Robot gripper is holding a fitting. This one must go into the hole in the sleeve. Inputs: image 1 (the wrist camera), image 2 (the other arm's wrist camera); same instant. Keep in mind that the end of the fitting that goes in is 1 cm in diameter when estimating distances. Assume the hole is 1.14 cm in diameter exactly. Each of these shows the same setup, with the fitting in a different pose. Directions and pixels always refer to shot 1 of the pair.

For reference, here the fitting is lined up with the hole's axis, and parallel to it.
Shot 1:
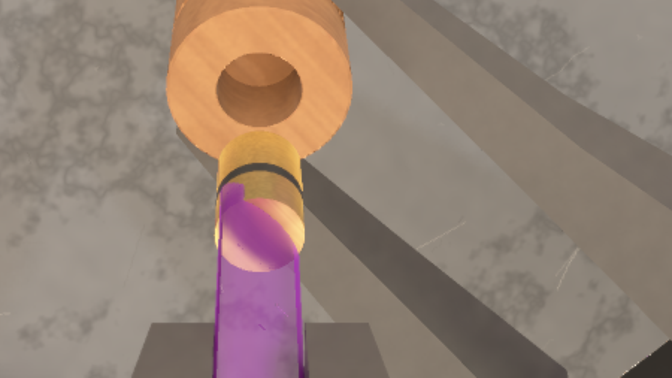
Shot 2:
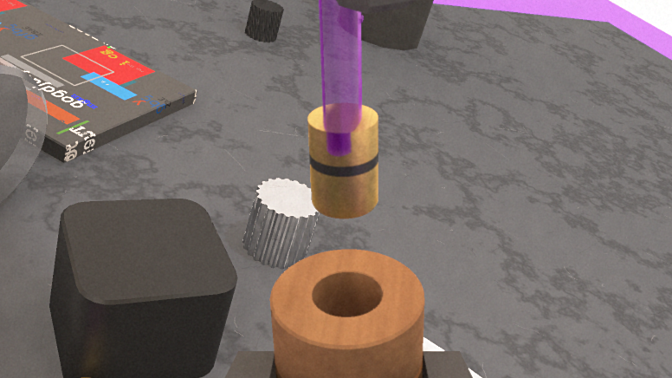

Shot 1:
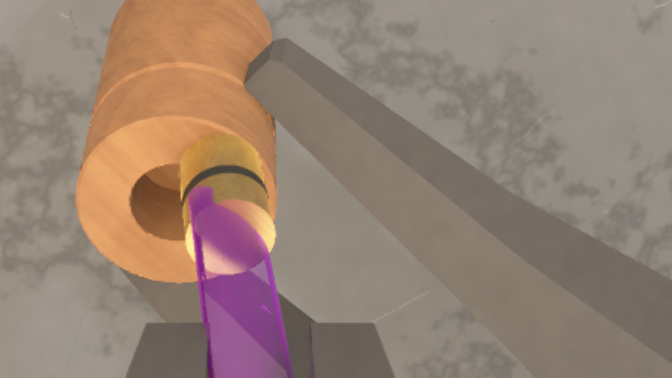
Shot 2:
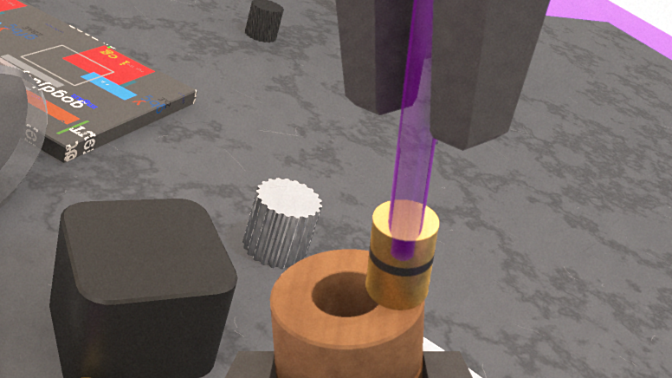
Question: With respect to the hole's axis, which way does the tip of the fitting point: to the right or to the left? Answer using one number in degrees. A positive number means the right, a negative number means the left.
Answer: -6.6

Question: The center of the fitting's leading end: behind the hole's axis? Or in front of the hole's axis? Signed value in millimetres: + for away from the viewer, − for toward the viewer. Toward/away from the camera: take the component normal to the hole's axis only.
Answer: -6

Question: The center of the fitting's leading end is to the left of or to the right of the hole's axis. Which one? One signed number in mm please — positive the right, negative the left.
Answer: 5
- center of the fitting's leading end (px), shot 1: [219, 167]
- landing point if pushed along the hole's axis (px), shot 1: [219, 164]
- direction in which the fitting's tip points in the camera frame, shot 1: [-0.11, -0.40, 0.91]

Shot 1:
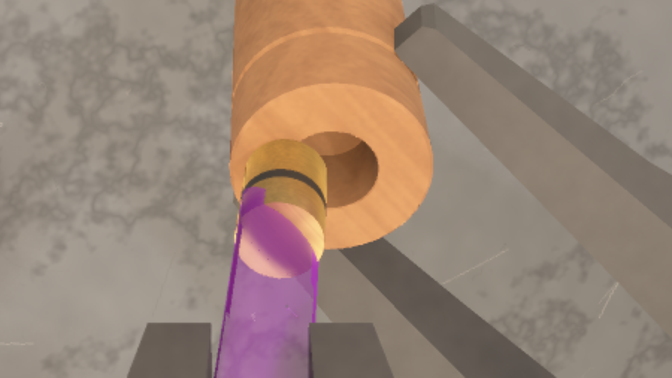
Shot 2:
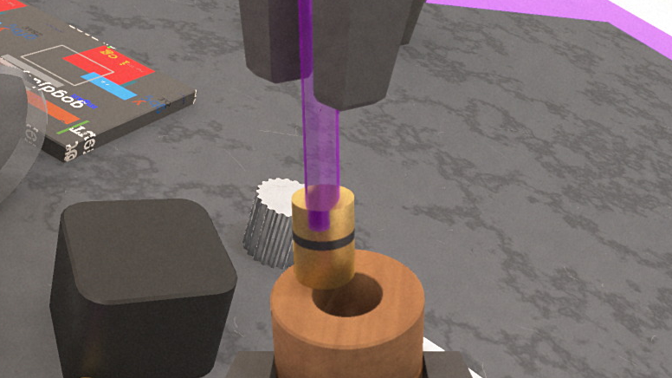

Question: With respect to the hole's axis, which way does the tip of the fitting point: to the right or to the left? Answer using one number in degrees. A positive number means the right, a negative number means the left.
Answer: 4.0

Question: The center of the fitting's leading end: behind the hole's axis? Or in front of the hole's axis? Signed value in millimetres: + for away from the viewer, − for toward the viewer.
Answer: -1

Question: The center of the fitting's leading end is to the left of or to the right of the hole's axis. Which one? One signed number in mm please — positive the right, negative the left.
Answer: -5
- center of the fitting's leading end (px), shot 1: [286, 173]
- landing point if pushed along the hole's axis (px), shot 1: [286, 169]
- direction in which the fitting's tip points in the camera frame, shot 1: [0.08, -0.38, 0.92]

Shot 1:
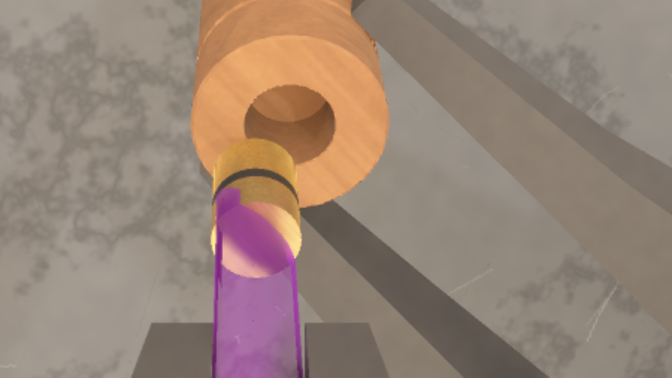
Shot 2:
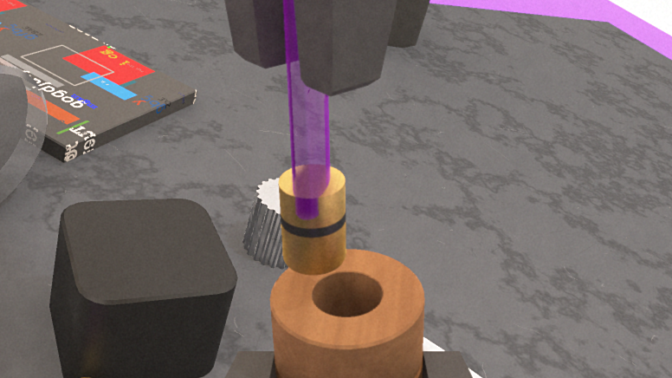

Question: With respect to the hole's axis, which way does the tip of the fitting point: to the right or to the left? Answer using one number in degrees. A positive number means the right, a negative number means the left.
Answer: -0.8

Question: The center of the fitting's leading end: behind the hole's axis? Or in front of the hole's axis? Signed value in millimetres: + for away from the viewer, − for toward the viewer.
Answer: 3

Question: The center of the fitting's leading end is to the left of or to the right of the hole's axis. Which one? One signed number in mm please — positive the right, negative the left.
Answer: -4
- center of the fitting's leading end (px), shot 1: [254, 172]
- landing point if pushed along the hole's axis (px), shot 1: [254, 145]
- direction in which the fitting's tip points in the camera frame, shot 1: [-0.01, -0.38, 0.93]

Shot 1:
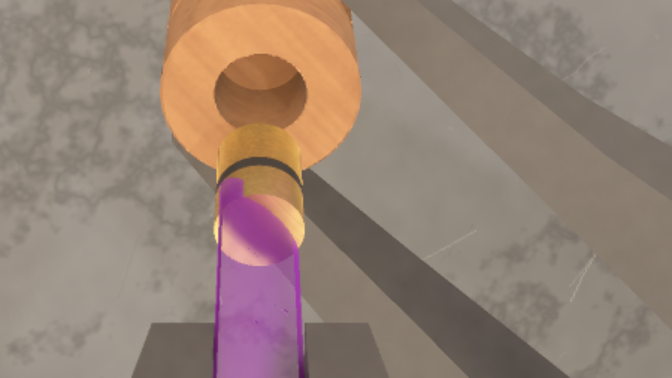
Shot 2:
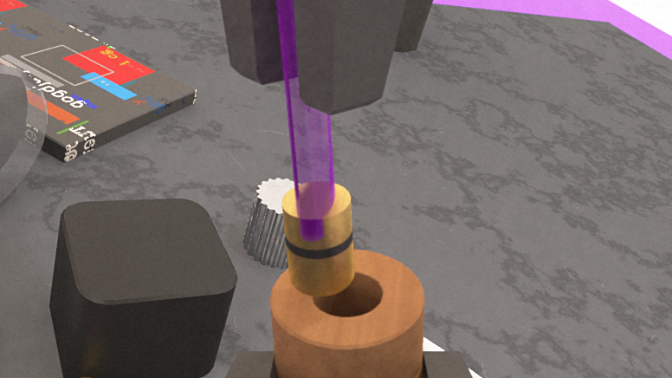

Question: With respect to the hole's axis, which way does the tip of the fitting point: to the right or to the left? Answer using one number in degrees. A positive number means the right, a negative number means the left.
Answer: -0.1

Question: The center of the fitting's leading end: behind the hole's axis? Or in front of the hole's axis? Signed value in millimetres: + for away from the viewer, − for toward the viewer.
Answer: 5

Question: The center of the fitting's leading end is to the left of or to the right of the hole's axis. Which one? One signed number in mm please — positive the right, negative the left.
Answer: 0
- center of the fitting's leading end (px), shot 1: [259, 155]
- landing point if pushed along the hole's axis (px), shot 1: [259, 129]
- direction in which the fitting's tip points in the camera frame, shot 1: [0.00, -0.45, 0.89]
